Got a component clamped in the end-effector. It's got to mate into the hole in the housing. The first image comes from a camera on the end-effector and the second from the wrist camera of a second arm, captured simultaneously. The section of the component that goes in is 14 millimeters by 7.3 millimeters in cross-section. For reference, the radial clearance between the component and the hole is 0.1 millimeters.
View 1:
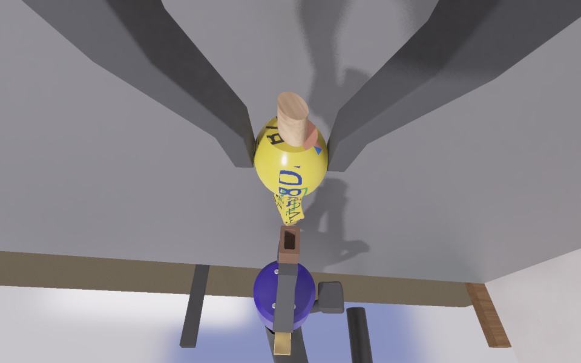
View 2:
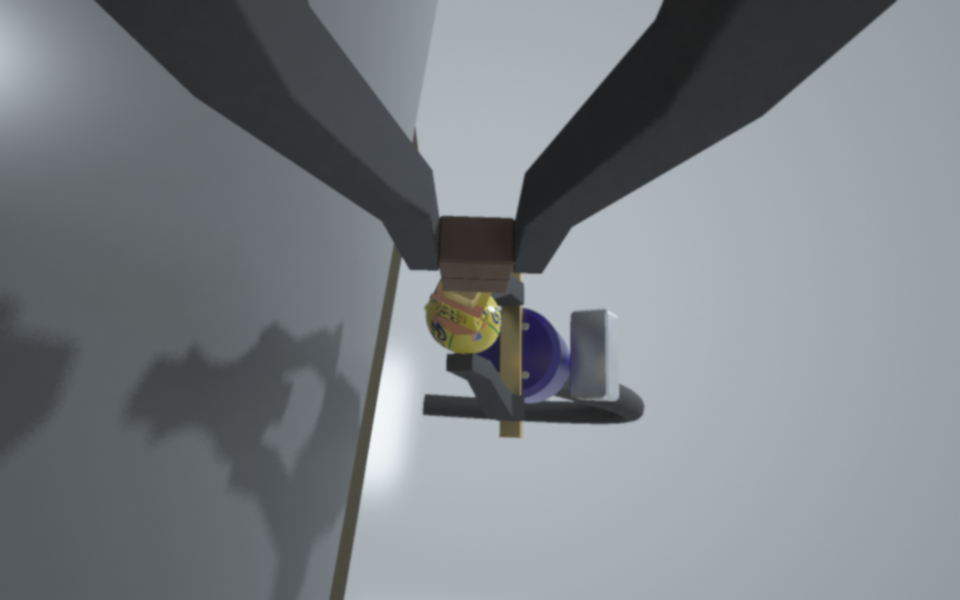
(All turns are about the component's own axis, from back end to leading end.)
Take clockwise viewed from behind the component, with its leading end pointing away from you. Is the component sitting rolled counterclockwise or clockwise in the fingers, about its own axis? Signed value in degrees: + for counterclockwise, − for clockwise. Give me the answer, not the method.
23
